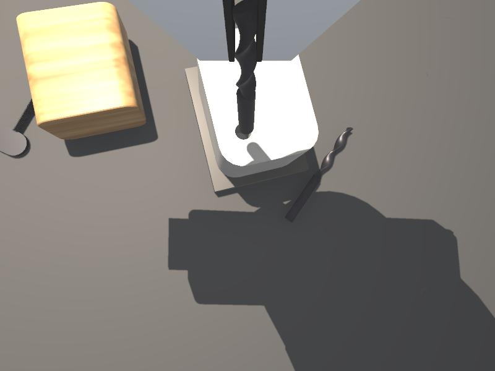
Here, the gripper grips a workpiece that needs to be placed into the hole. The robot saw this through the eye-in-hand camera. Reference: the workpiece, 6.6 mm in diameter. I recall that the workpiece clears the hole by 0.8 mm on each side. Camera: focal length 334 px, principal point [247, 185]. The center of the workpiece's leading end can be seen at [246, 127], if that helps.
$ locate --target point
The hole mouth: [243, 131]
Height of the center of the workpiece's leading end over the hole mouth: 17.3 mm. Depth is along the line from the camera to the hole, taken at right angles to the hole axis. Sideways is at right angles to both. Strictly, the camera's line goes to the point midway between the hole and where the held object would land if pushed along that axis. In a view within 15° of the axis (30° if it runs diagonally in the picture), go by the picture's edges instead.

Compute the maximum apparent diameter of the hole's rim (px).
17
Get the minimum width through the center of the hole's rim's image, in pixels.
16
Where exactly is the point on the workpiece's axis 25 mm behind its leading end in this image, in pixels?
[246, 103]
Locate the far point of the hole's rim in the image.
[246, 124]
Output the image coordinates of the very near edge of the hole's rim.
[240, 138]
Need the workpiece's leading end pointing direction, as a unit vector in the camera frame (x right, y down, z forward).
[0.00, 0.18, 0.98]
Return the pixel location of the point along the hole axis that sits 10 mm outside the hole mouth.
[245, 125]
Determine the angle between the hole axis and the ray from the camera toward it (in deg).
16
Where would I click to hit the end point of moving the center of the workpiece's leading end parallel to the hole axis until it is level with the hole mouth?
[242, 137]
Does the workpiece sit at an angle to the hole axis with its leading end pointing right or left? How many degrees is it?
8° right
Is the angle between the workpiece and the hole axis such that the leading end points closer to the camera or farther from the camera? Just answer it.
Closer
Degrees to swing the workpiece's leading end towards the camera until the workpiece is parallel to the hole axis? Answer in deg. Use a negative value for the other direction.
-2
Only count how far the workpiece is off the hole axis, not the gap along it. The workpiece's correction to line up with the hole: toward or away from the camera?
Away
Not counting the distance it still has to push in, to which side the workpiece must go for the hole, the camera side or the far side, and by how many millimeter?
To the far side, 2.9 mm.
